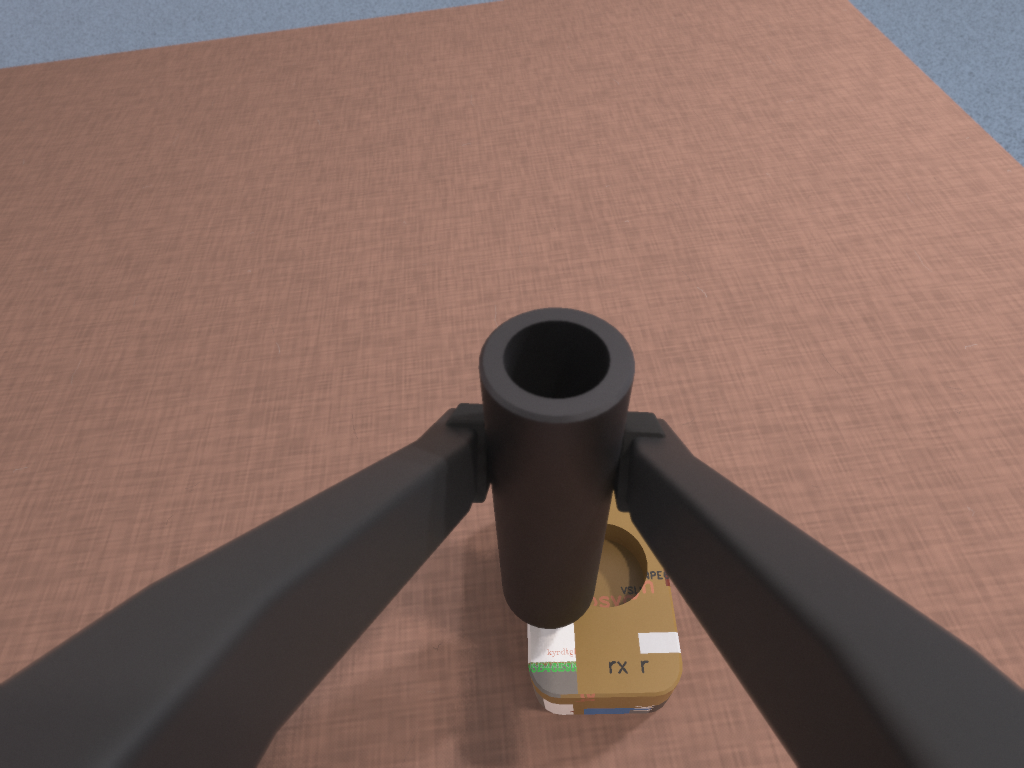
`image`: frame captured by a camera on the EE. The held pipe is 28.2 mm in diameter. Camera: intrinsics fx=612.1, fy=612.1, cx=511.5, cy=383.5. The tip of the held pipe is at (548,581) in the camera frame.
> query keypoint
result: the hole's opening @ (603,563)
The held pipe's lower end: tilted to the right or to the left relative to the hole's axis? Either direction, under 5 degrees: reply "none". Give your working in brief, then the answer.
Lower end at (548,581)
50 mm back along its center line: (551,498)
If it were straight, that would be at (540,510)
The difference has a component of 10.5 px to the right
At about 4.15 px/mm, that's 10.5 / 4.15 = 2.5 mm
Its upper end leans asin(2.5 / 50) = 3° that way, so its lower end points to the left
Final answer: none
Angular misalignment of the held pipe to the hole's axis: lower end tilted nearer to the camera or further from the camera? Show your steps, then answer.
Lower end at (548,581)
50 mm back along its center line: (551,498)
If it were straight, that would be at (540,510)
The difference has a component of 11.8 px further from the camera
At about 3.81 px/mm, that's 11.8 / 3.81 = 3.1 mm
Its upper end leans asin(3.1 / 50) = 4° that way, so its lower end points nearer to the camera
Final answer: nearer
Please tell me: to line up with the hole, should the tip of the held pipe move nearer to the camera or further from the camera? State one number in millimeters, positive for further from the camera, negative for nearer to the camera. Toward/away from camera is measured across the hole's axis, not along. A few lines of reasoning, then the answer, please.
Lower end at (548,581), hole at (603,563)
Gap along the axis ≈ 13.0 mm
Pushed straight in, it lands at (550,595)
Its miss has a component of 33.9 px nearer to the camera
Scale that way ≈ 3.04 px/mm
Offset = 33.9 / 3.04 = 11.2 mm
Final answer: 11.2
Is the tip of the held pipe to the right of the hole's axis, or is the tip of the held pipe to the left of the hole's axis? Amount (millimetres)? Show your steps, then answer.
Lower end at (548,581), hole at (603,563)
Gap along the axis ≈ 13.0 mm
Pushed straight in, it lands at (550,595)
Its miss has a component of 53.7 px to the left
Scale that way ≈ 3.09 px/mm
Offset = 53.7 / 3.09 = 17.4 mm
Final answer: 17.4 mm left
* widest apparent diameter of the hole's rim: 88 px
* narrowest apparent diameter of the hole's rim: 82 px
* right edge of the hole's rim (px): (647,564)
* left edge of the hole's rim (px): (560,562)
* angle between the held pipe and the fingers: 53 degrees
